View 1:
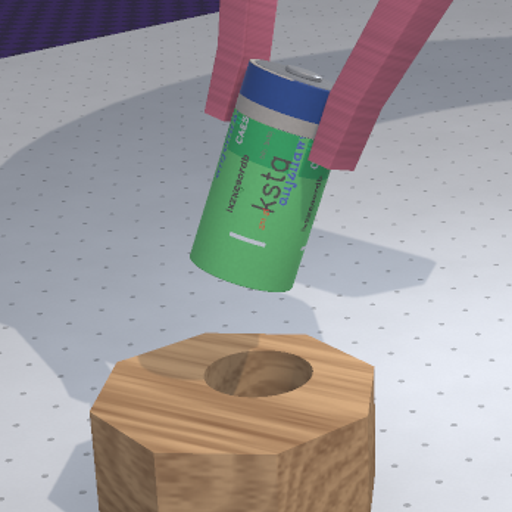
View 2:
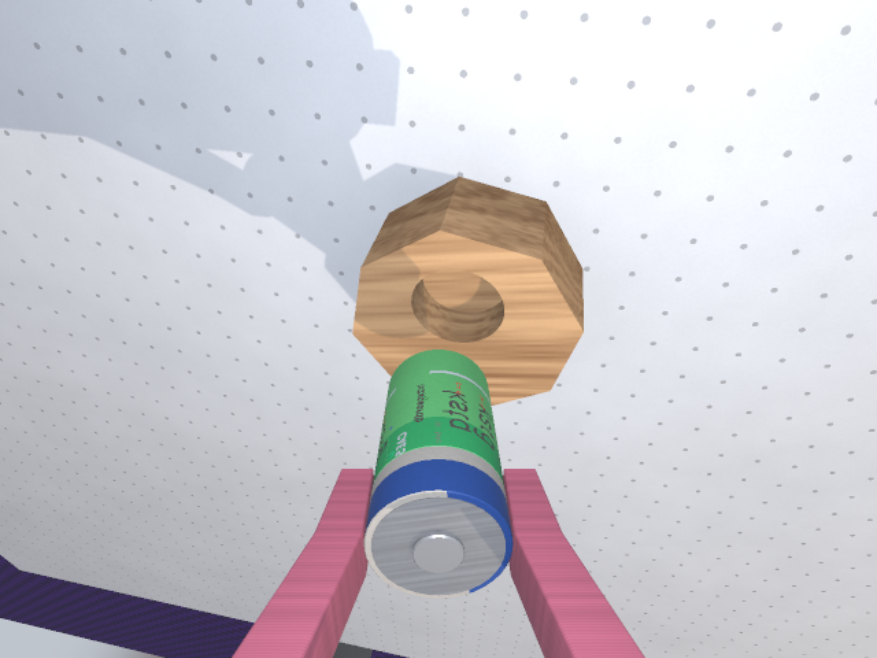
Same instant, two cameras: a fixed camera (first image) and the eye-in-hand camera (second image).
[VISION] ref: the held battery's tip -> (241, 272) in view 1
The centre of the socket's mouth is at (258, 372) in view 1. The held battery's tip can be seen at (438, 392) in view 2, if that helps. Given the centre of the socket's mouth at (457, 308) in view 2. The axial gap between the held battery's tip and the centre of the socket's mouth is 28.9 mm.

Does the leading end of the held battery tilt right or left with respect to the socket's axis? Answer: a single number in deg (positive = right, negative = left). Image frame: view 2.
-8
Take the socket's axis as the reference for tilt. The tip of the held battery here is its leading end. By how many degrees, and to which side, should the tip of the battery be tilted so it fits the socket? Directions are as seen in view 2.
8° to the right
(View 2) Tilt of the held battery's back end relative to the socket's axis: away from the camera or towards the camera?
Towards
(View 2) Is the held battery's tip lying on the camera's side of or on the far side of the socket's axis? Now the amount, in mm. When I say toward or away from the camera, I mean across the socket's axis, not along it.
Far side, 4.7 mm
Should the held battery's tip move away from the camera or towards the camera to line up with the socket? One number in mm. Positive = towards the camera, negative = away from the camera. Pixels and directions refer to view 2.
4.7
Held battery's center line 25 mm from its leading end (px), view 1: (271, 176)
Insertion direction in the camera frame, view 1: [-0.01, 0.93, 0.38]
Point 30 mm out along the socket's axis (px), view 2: (437, 383)
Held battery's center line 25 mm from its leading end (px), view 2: (438, 455)
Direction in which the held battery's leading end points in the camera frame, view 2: [0.00, -0.43, 0.90]
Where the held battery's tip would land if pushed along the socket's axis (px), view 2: (456, 320)
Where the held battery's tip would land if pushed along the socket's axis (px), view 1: (246, 379)
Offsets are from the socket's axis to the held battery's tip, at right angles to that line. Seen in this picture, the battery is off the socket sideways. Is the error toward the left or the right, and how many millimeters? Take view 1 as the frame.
Toward the left, 3.2 mm
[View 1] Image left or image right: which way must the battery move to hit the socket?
Image right
